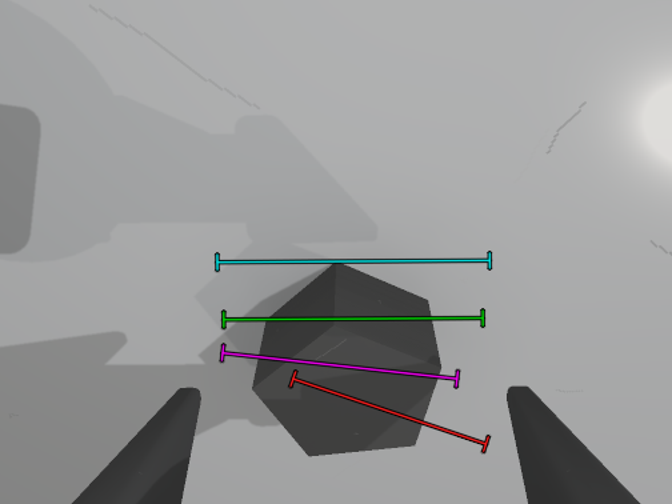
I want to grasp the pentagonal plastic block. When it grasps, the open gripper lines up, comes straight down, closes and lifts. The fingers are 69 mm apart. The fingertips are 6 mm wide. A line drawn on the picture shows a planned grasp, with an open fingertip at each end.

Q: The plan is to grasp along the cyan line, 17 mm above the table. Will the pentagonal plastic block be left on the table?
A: Yes
